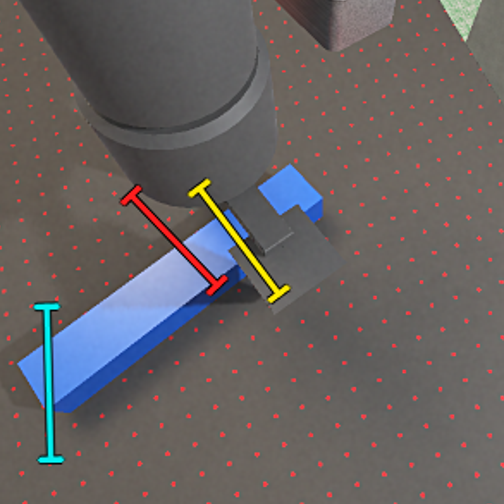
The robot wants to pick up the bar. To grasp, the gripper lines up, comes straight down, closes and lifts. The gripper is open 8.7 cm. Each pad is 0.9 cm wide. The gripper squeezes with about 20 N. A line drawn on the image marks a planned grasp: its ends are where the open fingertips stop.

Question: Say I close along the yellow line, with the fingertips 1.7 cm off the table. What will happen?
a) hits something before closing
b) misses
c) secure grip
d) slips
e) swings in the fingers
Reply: c
